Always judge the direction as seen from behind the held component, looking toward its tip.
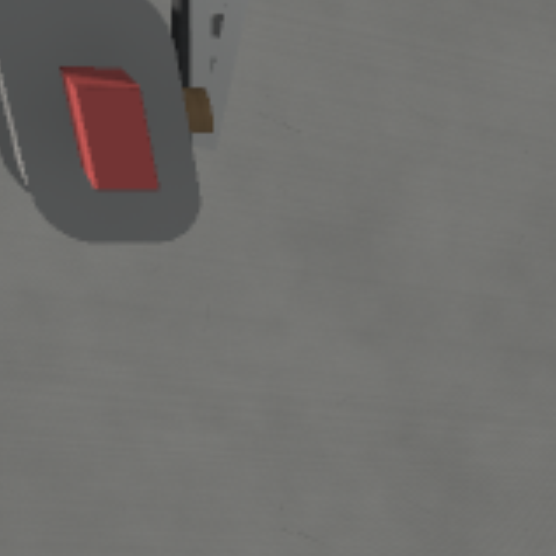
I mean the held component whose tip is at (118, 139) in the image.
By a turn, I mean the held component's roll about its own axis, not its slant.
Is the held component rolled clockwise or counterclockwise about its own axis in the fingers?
Clockwise
